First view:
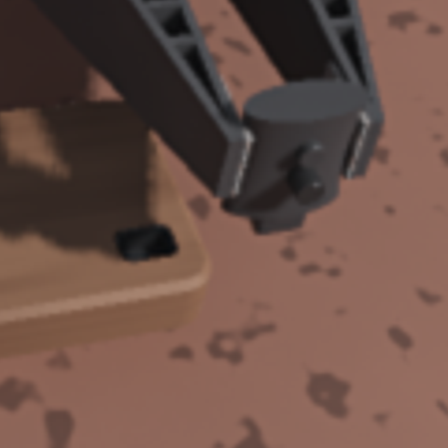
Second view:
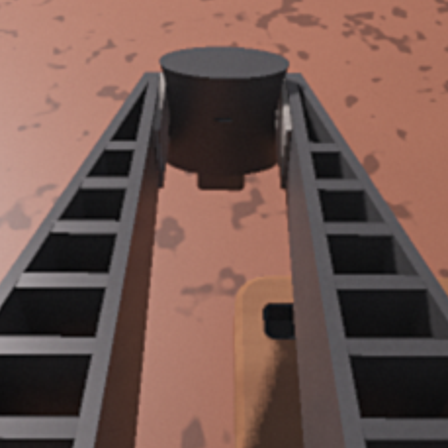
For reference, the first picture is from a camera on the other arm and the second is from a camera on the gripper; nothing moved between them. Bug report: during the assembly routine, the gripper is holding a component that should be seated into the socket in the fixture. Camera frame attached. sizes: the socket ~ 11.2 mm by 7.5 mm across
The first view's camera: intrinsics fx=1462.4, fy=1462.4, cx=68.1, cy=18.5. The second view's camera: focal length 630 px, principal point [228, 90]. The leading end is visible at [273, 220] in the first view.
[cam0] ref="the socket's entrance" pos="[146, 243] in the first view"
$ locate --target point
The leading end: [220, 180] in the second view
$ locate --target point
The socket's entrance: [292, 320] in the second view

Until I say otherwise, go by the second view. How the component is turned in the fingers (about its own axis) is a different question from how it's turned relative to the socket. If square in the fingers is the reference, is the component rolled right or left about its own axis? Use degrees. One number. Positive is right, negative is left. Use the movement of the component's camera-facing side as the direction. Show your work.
Across its leading end, its midline runs from [198, 179] to [243, 180]
Square in the fingers, that would run from [198, 179] to [243, 180]
So it's rolled about 0°
=> 0

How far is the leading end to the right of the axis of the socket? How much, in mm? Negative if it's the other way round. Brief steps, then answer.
Leading end at [220, 180], socket at [292, 320]
Gap along the axis ≈ 23.1 mm
Pushed straight in, it lands at [219, 250]
Its miss has a component of 77.4 px left
Scale that way ≈ 4.62 px/mm
Offset = 77.4 / 4.62 = 16.8 mm
=> -16.8

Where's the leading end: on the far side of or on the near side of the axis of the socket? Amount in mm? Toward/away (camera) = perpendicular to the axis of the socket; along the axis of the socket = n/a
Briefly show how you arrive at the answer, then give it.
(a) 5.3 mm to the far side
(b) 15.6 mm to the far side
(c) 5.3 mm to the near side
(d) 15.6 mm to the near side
The second view: leading end at [220, 180], socket at [292, 320]
The first view: leading end at [273, 220], socket at [146, 243]
Let g be the gap along the axis, d the offset away from the second view's camera, and s the offset to the right in the second view
s ≈ -16.7 mm
In the second view it looks 23.8 mm out along the axis: 0.53 g + 0.85 d + 0.1 s = 23.8
In the first view it looks 8.9 mm out along the axis: 0.66 g - 0.7 d - 0.28 s = 8.9
Solving: g = 23.0 mm, d = 15.6 mm
=> b

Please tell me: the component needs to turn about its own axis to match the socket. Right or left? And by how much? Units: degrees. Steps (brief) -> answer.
Across its leading end, its midline runs from [198, 179] to [243, 180]
Matched to the socket, that would run from [198, 179] to [243, 180]
So it's rolled about 0°
=> 0 deg
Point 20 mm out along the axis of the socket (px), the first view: [161, 173]
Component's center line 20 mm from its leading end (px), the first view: [295, 142]
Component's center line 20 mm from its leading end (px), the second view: [223, 105]
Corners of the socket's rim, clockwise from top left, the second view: [264, 304], [317, 304], [321, 338], [266, 337]
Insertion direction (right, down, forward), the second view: [-0.02, 0.78, 0.63]
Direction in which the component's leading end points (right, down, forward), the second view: [-0.03, 0.77, 0.63]
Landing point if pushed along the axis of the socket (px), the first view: [249, 300]
